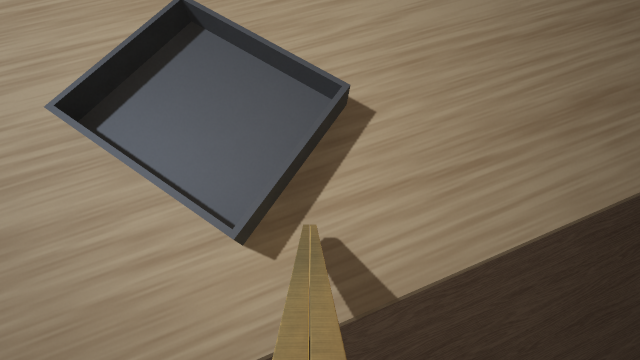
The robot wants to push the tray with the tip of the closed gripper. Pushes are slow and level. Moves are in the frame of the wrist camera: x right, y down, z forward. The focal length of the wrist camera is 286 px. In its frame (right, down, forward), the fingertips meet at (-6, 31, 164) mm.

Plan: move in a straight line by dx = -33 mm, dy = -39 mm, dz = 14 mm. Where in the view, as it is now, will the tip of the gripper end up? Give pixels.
(258, 166)

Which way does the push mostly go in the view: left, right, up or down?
up

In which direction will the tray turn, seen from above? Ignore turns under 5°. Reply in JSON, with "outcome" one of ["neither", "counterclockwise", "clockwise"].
{"outcome": "neither"}

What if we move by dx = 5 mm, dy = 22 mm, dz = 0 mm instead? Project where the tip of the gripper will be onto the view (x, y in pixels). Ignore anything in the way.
(319, 272)

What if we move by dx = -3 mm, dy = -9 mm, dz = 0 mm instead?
(305, 216)

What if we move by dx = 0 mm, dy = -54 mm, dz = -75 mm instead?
(301, 104)

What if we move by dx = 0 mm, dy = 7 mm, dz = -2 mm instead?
(309, 246)

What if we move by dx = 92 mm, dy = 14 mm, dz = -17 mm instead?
(485, 265)

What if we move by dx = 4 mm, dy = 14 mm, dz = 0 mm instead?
(316, 258)
